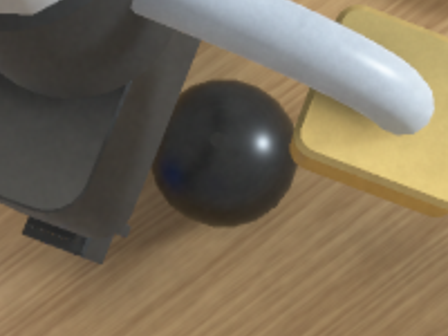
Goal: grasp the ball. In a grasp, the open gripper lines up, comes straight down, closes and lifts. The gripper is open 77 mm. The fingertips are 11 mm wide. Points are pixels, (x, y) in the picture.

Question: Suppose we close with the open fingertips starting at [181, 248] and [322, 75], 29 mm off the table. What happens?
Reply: It's held firmly, and lifts cleanly.
